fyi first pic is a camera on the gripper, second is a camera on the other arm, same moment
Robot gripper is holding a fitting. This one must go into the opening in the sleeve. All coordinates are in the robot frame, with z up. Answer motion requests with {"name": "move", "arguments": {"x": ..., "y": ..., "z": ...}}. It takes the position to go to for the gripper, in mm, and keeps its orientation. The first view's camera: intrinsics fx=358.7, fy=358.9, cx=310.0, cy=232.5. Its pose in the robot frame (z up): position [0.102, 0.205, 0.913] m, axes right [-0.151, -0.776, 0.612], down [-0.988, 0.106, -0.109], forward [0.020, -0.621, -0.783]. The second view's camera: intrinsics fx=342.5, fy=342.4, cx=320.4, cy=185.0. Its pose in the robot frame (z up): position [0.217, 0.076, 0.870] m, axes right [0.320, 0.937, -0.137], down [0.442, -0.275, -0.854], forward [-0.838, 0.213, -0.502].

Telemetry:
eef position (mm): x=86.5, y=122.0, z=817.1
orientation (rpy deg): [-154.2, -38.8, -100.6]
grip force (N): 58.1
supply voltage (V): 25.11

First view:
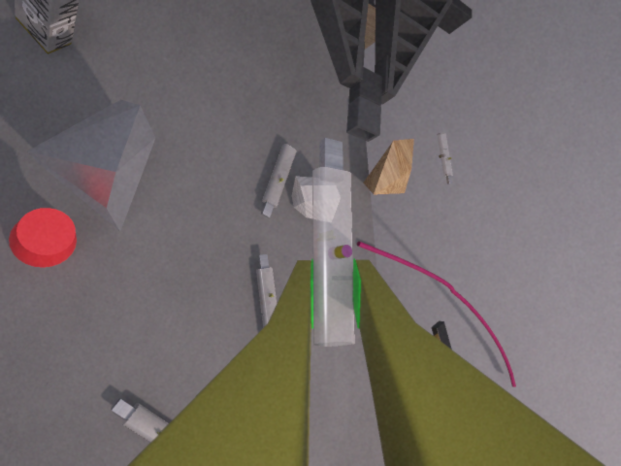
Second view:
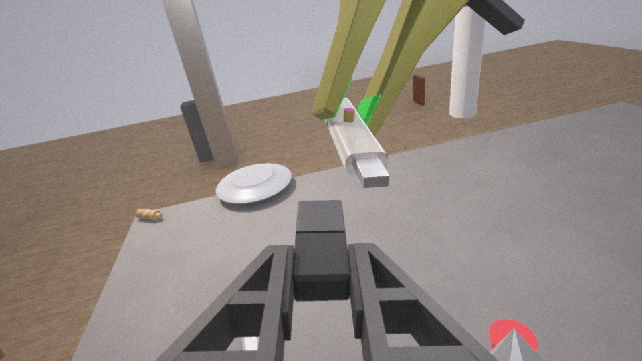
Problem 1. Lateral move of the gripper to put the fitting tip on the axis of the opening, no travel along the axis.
{"name": "move", "arguments": {"x": 81.2, "y": 105.8, "z": 816.3}}
